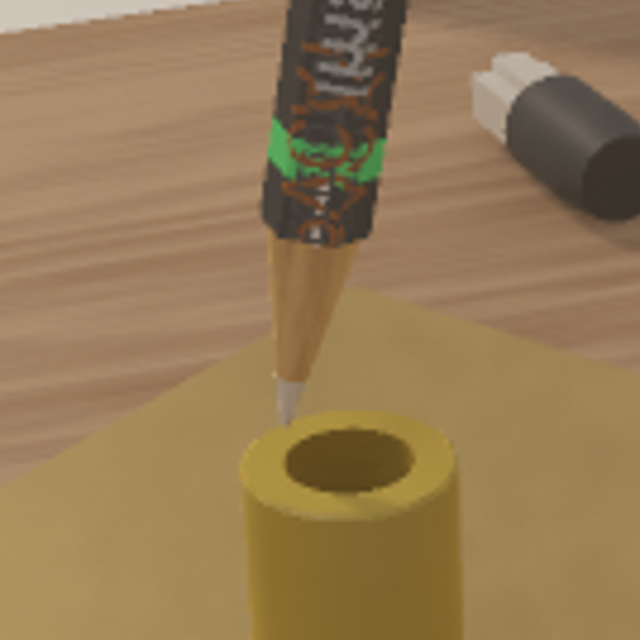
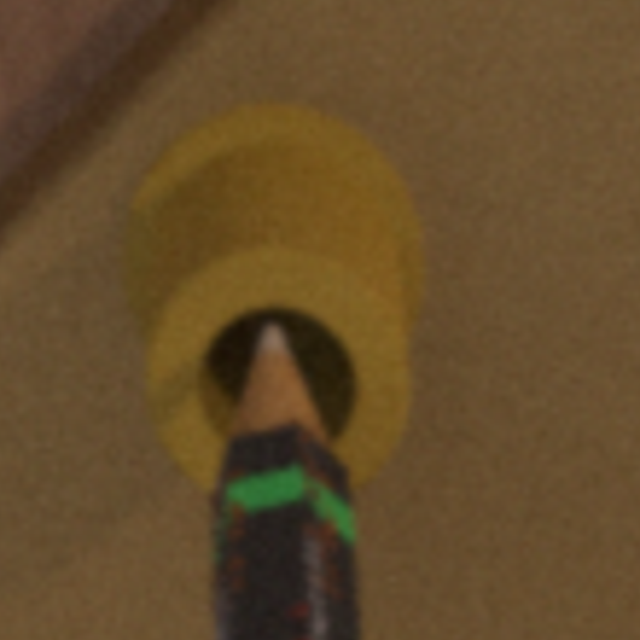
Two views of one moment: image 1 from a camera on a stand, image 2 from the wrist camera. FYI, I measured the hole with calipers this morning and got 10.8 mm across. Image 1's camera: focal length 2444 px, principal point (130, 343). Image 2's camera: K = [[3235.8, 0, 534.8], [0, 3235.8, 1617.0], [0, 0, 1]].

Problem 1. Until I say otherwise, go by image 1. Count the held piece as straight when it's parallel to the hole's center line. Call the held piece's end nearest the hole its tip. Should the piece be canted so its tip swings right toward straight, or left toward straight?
Right
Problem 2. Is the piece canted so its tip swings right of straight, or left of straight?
Left
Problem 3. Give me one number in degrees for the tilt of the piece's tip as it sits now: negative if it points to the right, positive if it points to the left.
+10.7°
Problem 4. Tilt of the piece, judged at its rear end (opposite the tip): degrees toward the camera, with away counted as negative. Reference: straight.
-1.8°
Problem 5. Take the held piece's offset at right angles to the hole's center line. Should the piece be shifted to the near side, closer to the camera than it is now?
No
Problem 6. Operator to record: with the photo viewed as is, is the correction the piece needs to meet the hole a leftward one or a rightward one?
Rightward
